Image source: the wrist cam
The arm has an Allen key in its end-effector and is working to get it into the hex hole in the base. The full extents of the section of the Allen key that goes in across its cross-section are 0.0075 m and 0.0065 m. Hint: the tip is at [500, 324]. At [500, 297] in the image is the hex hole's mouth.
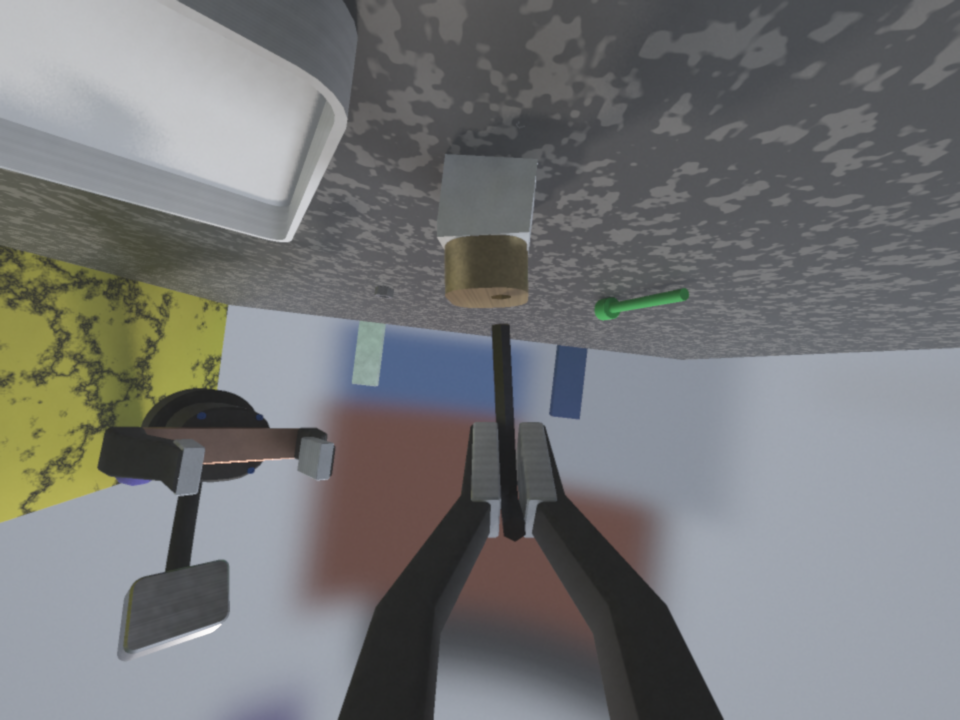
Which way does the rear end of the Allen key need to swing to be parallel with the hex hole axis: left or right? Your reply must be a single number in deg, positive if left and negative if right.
1.9
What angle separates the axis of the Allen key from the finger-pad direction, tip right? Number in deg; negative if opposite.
-2.9
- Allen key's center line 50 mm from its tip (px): [506, 463]
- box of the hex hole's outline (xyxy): [490, 294, 510, 299]
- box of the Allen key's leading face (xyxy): [492, 323, 508, 325]
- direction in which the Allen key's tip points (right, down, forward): [-0.05, -1.00, 0.02]
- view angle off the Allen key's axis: 82.2°
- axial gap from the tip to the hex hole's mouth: 10.0 mm
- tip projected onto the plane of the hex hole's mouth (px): [499, 297]
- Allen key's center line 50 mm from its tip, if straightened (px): [502, 464]
